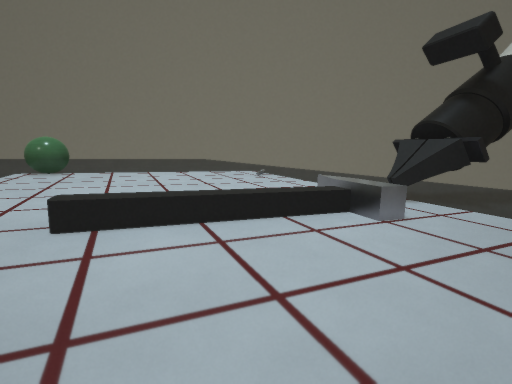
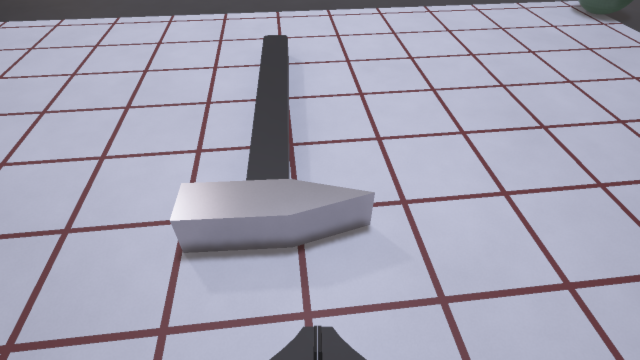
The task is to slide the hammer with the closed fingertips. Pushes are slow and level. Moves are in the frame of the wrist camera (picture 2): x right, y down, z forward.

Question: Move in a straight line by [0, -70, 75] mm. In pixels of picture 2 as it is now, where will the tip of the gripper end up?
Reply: [318, 153]

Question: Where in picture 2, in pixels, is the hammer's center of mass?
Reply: [262, 195]

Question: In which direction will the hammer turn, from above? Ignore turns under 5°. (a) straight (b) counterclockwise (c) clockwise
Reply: b

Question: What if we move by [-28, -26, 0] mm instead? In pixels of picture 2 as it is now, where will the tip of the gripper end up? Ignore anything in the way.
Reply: [235, 265]

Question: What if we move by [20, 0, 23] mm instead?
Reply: [367, 318]

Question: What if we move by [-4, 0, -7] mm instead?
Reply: [306, 354]

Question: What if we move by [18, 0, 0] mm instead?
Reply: [370, 343]
